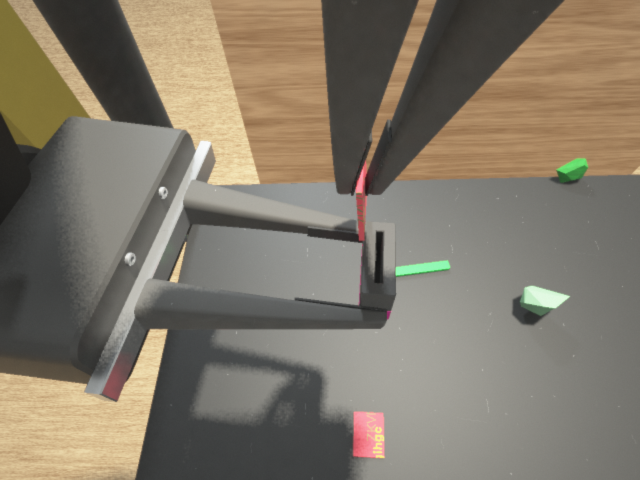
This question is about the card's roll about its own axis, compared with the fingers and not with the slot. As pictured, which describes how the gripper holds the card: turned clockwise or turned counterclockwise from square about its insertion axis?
It's held turned clockwise from square.

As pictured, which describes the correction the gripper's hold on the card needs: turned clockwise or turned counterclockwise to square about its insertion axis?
It needs to be turned counterclockwise.

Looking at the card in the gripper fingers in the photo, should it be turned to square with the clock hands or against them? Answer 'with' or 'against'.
against

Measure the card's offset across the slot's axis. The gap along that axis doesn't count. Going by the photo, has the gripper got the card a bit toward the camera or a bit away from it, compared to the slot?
A bit away from the camera, 15.3 mm.

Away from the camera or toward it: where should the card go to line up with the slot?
Toward it

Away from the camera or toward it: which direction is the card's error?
Away from the camera.

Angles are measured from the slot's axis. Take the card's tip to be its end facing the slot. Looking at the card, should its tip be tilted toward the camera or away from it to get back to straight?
toward

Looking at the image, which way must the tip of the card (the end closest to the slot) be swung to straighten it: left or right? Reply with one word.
left

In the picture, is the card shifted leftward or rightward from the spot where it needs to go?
It's shifted leftward.
